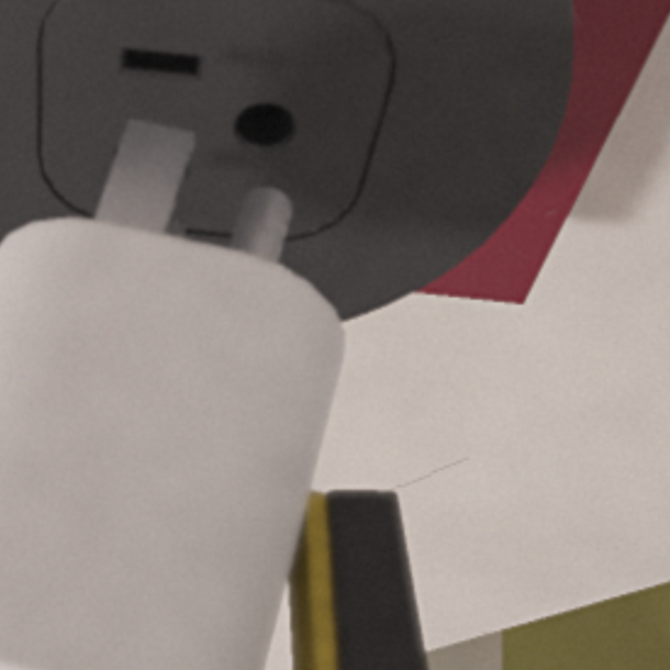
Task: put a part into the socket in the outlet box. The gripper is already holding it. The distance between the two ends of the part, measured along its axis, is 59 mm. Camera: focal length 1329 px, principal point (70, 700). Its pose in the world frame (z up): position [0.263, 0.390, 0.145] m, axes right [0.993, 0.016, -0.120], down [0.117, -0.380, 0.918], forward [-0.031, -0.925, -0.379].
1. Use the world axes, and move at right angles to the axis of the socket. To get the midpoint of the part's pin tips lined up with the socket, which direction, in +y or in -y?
-y
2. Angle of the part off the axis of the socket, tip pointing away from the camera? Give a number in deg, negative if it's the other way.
-2.5
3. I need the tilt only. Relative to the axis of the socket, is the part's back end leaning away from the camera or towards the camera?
Away
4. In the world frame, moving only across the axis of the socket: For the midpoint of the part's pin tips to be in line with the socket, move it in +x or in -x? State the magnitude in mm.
-x, 1.0 mm
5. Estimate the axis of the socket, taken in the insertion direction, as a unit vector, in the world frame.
[0.00, 0.00, -1.00]
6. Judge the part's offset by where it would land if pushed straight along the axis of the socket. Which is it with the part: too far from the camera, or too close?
Too close to the camera, 1.2 mm.
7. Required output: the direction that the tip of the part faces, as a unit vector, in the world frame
[0.16, 0.05, -0.99]
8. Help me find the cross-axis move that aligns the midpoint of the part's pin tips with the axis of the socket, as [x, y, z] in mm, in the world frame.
[-1.0, -1.2, 0.0]
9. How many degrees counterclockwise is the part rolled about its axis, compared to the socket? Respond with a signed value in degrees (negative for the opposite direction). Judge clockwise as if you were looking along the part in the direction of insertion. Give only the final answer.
+1.1
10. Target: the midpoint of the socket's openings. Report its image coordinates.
(206, 122)
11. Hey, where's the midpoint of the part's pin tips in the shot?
(210, 188)
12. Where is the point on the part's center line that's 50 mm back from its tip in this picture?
(68, 645)
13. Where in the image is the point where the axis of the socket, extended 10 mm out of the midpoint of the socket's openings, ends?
(198, 198)
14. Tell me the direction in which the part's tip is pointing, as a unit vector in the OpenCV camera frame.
[0.28, -0.90, 0.32]
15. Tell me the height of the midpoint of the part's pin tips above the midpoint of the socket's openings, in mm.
9.7 mm
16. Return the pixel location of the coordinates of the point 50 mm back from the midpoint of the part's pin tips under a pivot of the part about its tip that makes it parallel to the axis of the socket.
(161, 652)
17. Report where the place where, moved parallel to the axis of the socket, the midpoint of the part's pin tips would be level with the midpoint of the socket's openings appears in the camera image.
(217, 113)
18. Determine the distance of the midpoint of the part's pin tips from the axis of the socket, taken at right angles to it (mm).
1.6 mm
